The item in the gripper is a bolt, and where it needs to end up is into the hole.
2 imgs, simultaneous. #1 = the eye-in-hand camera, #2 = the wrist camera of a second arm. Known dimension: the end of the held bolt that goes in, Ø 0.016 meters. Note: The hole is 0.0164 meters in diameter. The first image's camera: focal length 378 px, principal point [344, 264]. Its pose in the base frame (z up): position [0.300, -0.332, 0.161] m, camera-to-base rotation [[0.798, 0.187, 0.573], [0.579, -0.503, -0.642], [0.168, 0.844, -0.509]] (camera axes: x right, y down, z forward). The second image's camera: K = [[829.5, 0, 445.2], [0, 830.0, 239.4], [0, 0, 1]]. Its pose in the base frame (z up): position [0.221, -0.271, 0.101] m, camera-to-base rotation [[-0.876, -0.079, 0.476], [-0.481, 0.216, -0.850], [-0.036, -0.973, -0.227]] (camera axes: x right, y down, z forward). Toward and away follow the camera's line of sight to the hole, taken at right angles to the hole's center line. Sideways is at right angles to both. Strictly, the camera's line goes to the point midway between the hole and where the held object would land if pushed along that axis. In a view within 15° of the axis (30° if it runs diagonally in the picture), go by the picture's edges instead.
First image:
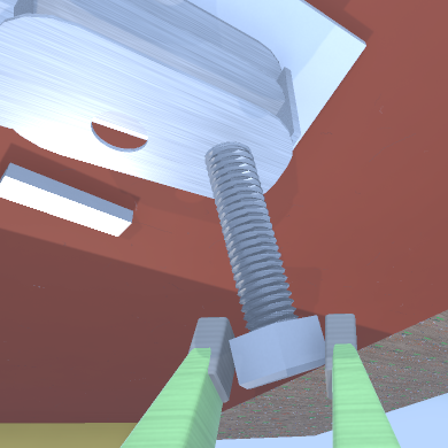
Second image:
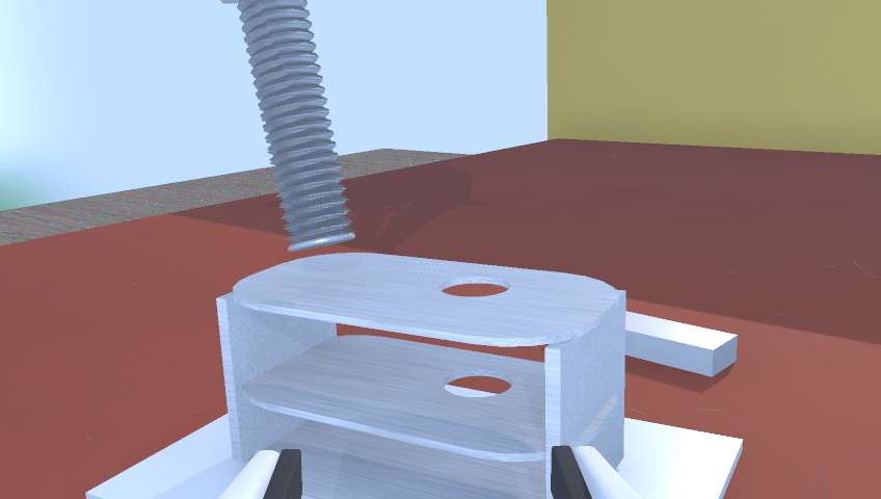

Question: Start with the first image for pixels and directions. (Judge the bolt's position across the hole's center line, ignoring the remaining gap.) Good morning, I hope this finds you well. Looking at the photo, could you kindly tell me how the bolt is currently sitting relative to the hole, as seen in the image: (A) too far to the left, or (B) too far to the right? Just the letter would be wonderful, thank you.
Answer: B
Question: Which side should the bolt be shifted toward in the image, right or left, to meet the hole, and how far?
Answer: Left, 33.1 mm
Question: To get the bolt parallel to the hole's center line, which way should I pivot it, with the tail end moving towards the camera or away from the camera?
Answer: Towards
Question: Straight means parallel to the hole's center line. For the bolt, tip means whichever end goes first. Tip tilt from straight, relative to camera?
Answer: 11° toward the camera.
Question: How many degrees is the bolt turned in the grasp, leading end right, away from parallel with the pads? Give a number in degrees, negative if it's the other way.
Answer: -16
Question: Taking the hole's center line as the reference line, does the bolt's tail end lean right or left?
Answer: Right
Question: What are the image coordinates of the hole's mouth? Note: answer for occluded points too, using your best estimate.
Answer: [120, 132]
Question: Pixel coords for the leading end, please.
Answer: [228, 155]
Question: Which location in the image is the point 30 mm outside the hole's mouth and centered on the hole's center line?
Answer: [106, 201]
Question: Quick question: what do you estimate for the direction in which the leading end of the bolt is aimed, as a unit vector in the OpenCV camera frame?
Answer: [-0.30, -0.92, 0.25]
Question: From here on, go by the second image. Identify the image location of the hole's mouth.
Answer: [474, 286]
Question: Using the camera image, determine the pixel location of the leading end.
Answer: [322, 245]
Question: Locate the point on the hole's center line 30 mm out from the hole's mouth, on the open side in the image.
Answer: [471, 155]
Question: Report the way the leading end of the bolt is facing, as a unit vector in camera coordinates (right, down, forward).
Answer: [0.21, 0.98, -0.02]
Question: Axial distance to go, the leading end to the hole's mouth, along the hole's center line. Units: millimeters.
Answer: 10.6 mm
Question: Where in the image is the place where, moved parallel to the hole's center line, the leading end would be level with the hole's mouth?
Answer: [325, 290]
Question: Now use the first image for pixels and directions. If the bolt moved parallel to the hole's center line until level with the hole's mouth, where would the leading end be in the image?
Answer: [228, 134]
